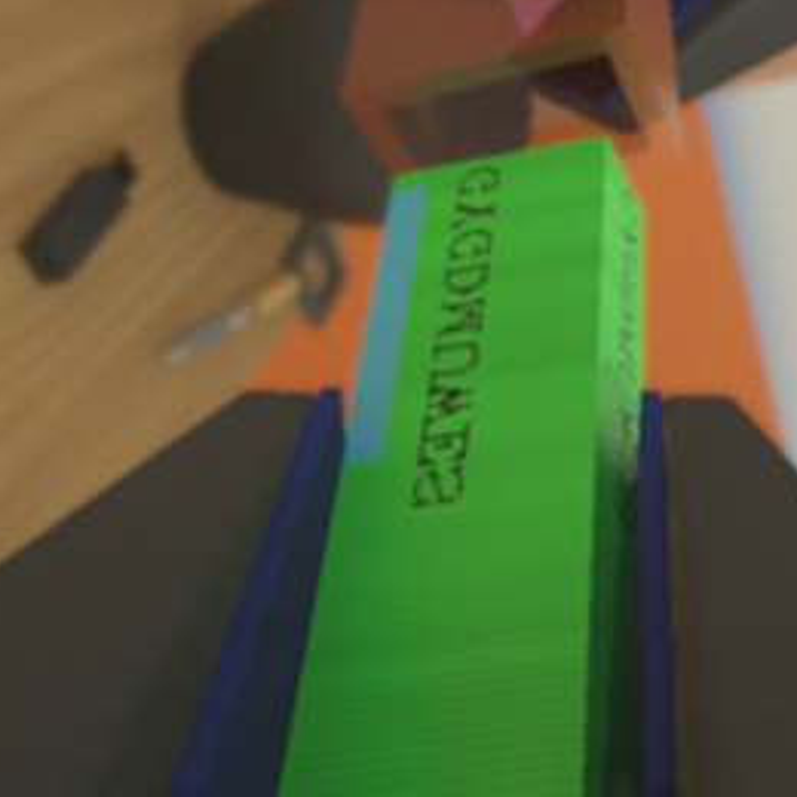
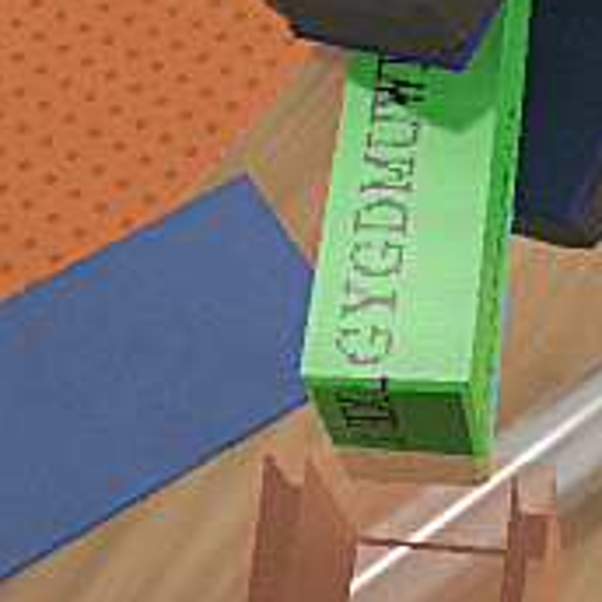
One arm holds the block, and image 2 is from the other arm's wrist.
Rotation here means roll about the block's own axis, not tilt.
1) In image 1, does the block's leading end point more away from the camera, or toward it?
away
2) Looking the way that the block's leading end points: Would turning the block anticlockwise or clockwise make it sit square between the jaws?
clockwise
